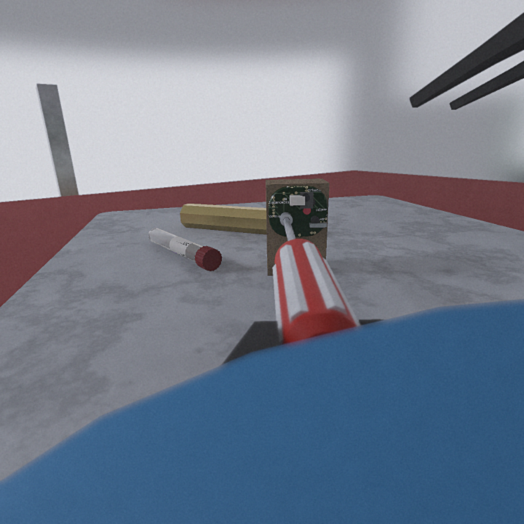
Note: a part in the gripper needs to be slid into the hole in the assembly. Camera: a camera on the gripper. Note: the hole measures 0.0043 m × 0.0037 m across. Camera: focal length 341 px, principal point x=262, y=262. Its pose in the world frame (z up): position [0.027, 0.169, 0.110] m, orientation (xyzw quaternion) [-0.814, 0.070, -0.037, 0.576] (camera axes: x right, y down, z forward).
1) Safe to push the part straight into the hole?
Yes. It's lined up and straight, so slide it straight in.

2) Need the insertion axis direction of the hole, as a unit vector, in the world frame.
[0.16, 0.99, 0.00]

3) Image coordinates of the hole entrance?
x=286, y=220

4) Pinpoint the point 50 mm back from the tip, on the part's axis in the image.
x=293, y=244

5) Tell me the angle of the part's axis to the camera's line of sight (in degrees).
13°

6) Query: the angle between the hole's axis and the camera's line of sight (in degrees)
13°

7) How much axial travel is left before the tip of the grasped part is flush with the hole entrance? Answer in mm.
Unclear from nearly end-on: probably 0 to 13 mm. A side view would help.

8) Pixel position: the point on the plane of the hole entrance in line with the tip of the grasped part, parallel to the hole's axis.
x=286, y=220

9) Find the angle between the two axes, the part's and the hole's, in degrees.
0°
